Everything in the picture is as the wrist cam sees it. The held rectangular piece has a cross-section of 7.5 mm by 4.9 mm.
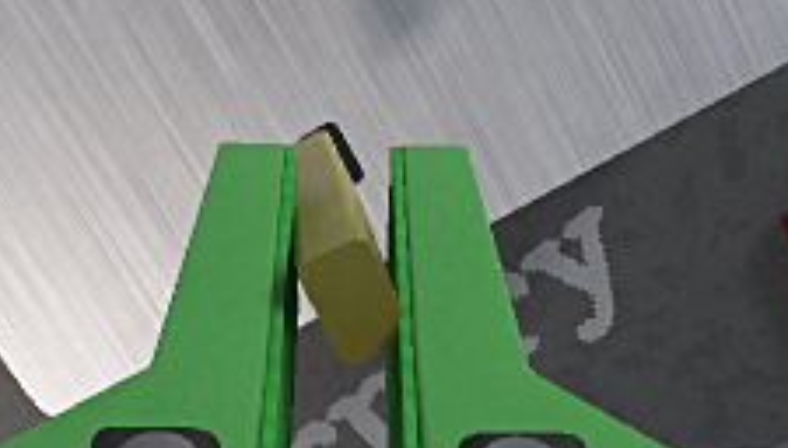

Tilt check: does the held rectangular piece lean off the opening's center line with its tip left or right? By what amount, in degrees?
2 degrees left
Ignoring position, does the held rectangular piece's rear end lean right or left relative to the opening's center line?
right
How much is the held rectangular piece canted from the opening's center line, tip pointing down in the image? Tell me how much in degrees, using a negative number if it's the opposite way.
1
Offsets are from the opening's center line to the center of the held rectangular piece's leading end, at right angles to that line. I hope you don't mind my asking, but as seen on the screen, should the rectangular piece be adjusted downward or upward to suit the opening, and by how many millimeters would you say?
Downward, 2.3 mm
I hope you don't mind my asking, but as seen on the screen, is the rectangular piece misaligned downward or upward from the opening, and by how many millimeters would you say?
Upward, 2.3 mm
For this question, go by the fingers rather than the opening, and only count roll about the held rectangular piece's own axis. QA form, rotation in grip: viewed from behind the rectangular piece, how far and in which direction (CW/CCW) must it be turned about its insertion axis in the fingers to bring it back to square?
27° CW
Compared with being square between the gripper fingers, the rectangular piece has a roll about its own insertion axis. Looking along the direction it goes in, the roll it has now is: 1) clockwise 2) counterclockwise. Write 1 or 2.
2
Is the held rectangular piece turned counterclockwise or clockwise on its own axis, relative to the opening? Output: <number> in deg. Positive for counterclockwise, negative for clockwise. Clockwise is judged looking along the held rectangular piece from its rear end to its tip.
-3
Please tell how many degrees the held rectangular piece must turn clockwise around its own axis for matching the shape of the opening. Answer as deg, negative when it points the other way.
-3
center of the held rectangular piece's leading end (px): (320, 172)
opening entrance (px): (330, 159)
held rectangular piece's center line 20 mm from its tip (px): (332, 218)
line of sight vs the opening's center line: 11 degrees
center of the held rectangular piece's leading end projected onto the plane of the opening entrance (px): (318, 139)
